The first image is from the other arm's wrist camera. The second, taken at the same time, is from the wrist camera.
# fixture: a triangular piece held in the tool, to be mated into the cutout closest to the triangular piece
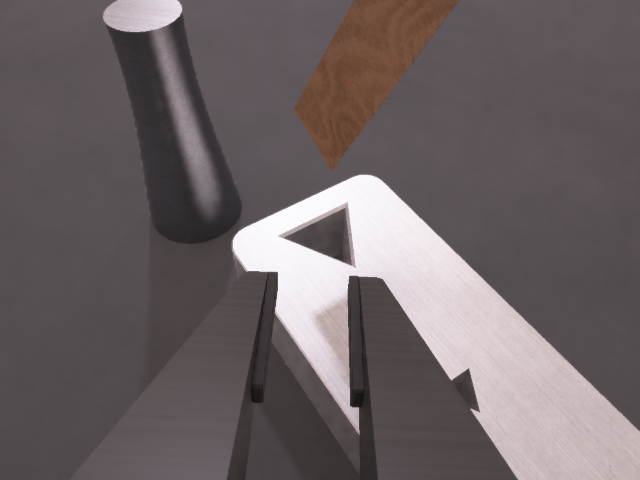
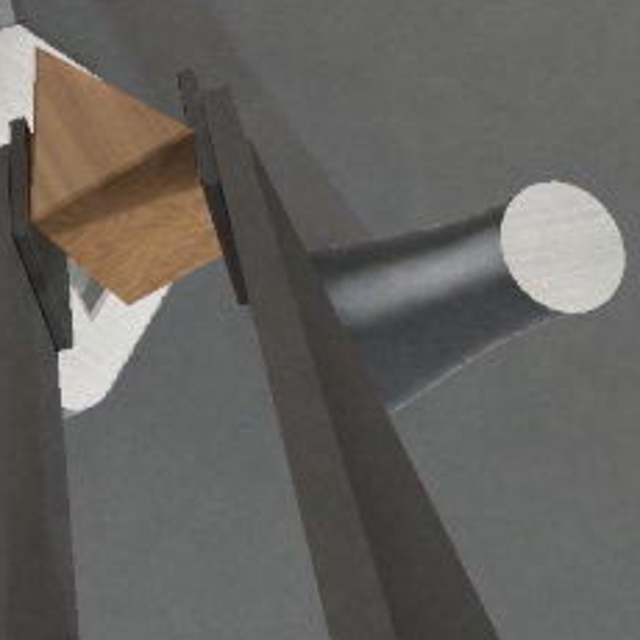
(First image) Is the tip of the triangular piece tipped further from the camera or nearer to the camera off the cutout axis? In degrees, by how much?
6° further

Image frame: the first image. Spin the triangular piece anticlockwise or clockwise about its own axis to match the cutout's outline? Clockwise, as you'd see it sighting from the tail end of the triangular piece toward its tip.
anticlockwise

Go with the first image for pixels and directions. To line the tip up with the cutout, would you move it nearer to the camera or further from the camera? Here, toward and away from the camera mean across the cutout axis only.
nearer

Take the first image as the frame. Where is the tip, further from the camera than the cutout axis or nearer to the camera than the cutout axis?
further

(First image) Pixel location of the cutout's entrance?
(326, 234)

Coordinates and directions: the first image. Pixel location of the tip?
(329, 137)

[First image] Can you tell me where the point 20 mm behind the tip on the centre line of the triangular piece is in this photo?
(364, 84)

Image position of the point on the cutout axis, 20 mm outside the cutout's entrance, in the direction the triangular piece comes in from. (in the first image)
(327, 188)

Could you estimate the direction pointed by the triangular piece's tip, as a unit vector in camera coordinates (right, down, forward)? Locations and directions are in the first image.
[-0.43, 0.47, 0.77]

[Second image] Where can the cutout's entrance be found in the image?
(92, 239)

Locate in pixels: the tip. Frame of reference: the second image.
(167, 242)

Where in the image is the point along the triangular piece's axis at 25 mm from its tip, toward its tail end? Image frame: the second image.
(148, 217)

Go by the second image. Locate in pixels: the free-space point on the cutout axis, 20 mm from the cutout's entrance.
(125, 212)

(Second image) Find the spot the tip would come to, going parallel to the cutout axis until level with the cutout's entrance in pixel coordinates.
(111, 281)

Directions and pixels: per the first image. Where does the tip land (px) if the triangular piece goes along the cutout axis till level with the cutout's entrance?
(327, 214)
